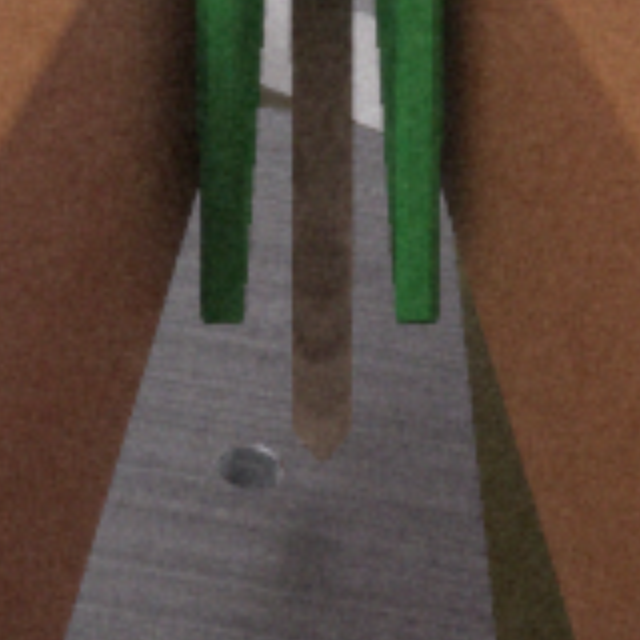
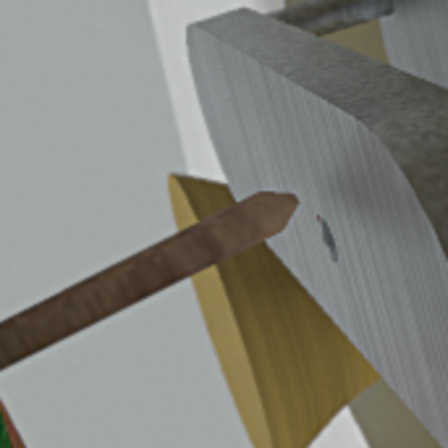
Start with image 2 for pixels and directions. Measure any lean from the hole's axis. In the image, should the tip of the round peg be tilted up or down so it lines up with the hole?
down

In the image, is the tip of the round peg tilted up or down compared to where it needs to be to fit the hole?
up

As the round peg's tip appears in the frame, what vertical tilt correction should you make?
Tip tilted down

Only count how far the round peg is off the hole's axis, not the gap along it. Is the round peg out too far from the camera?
No

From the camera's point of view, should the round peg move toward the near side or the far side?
Toward the far side.

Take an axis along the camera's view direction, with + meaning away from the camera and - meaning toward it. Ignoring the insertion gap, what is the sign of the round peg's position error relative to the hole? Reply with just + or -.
-

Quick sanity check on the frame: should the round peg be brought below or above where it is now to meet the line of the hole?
Below

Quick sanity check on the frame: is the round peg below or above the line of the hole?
Above

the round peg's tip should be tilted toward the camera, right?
yes

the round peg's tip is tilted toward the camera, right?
no

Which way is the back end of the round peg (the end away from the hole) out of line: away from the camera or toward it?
Toward it
